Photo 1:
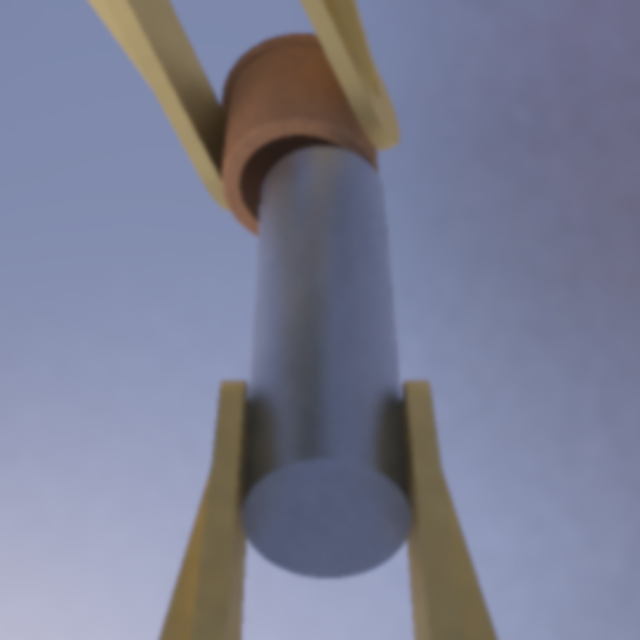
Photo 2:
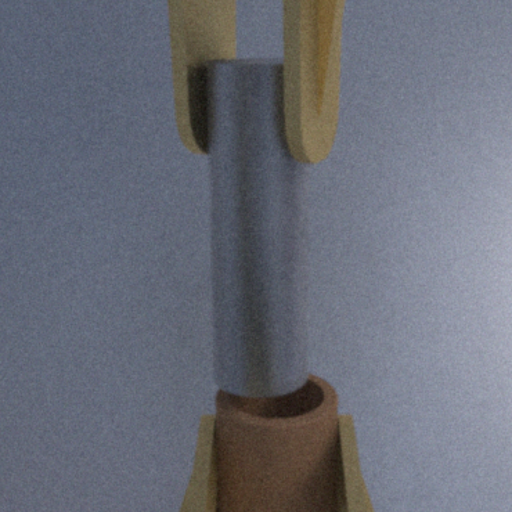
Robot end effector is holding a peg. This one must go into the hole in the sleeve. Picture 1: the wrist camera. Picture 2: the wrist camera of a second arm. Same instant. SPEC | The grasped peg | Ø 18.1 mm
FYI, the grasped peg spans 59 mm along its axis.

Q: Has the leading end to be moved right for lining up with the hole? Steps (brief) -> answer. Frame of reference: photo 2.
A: Leading end at (260, 375), hole at (276, 394)
Gap along the axis ≈ 3.5 mm
Pushed straight in, it lands at (260, 391)
Its miss has a component of 16.2 px left
Scale that way ≈ 5.21 px/mm
Offset = 16.2 / 5.21 = 3.1 mm
=> yes
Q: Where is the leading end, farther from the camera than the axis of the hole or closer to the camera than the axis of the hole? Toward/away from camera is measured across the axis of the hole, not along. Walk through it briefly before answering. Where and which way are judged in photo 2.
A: Photo 2: leading end at (260, 375), hole at (276, 394)
Photo 1: leading end at (322, 198), hole at (300, 186)
Let g be the gap along the axis, d the offset away from photo 2's camera, and s the offset to the right in photo 2
s ≈ -3.1 mm
In photo 2 it looks 3.7 mm out along the axis: 0.89 g + 0.46 d + 0.01 s = 3.7
In photo 1 it looks 3.3 mm across the axis (right is positive): 0.46 d - 0.89 s = 3.3
Solving: g = 3.6 mm, d = 1.2 mm
=> farther
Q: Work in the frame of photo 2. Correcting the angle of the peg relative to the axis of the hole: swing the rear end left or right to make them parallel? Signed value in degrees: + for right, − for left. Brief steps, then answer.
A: Leading end at (260, 375)
50 mm back along its center line: (259, 113)
If it were straight, that would be at (259, 113)
The difference has a component of 0.0 px right
At about 5.68 px/mm, that's 0.0 / 5.68 = 0.0 mm
Its rear end leans asin(0.0 / 50) = 0° that way
=> 0
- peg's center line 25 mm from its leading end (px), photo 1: (324, 310)
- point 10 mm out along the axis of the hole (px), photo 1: (299, 226)
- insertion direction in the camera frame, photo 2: [0.00, 0.97, 0.24]
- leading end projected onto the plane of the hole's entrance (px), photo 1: (322, 184)
